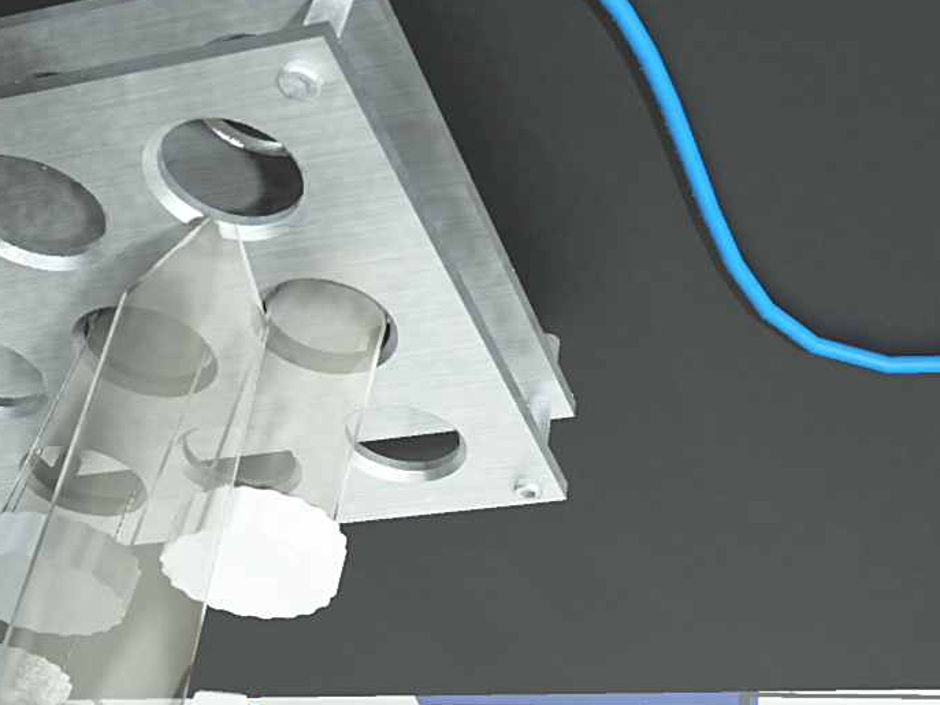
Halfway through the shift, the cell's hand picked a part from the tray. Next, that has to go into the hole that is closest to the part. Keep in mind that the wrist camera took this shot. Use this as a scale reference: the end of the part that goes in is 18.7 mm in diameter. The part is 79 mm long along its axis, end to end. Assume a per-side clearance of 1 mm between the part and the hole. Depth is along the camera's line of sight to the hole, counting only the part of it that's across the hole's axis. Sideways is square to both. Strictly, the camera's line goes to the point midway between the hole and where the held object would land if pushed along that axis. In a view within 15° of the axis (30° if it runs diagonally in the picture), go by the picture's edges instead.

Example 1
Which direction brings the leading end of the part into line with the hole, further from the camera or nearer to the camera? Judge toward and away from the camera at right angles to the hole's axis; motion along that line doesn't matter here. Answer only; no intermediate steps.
nearer
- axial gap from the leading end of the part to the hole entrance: 6.4 mm
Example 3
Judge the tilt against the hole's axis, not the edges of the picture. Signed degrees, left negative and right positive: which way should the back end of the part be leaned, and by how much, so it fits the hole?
-5°
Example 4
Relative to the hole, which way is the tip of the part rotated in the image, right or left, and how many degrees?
Left, 5 degrees
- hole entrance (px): (227,181)
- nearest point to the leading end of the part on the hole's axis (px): (214,212)
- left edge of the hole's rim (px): (155,153)
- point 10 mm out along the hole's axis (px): (206,230)
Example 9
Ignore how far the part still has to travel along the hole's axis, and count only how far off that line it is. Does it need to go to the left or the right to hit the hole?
left
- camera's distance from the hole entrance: 17.9 cm
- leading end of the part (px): (220,227)
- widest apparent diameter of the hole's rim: 153 px
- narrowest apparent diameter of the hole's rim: 100 px
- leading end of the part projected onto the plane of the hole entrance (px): (233,196)
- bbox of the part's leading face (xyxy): [203, 216, 237, 239]
